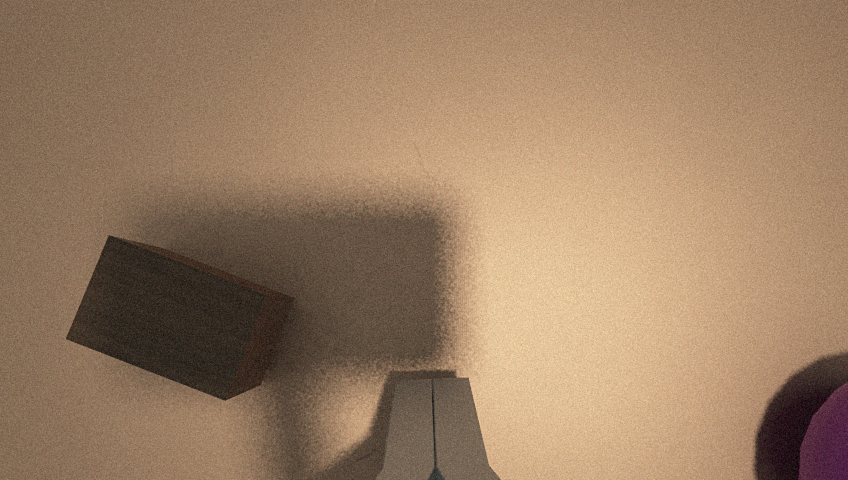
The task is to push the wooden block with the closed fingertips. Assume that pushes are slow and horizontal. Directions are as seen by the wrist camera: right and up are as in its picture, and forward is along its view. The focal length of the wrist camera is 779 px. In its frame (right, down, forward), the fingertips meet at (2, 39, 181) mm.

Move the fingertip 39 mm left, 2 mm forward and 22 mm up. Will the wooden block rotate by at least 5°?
Yes.

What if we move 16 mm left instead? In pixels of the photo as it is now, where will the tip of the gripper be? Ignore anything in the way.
(364, 407)

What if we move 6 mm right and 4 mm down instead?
(456, 422)

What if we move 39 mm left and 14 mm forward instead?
(278, 395)

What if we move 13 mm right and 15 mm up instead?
(488, 344)
